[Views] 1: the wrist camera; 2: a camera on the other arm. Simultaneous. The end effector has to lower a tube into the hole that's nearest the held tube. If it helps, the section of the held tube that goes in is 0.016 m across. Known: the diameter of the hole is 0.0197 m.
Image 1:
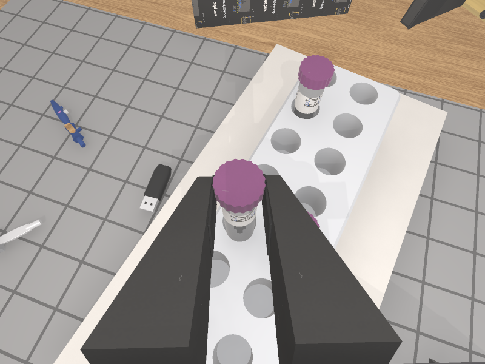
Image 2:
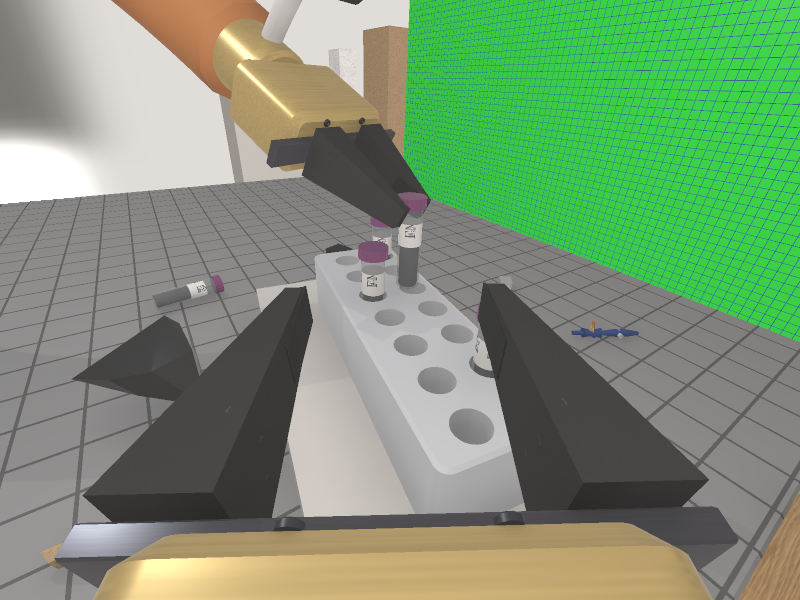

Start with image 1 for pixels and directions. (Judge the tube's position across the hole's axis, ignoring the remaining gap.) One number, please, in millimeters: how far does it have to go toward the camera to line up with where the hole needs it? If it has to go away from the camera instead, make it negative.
-4.8 mm
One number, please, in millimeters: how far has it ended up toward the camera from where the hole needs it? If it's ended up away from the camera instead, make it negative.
+4.8 mm
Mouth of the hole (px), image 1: (239, 220)
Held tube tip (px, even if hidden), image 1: (239, 228)
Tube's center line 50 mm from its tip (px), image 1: (239, 196)
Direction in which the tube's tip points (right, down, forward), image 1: [0.00, 0.41, 0.91]
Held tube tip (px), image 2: (407, 284)
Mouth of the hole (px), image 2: (412, 287)
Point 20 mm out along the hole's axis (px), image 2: (414, 262)
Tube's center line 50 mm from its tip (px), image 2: (410, 218)
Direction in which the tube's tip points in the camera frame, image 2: [-0.04, 0.87, 0.49]
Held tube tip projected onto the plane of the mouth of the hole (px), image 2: (407, 285)
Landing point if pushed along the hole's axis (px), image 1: (239, 228)
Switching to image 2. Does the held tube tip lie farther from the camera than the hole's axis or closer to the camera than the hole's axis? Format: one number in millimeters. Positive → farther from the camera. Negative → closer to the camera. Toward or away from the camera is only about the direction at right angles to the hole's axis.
+2.5
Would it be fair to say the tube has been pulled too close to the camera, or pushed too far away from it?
pushed
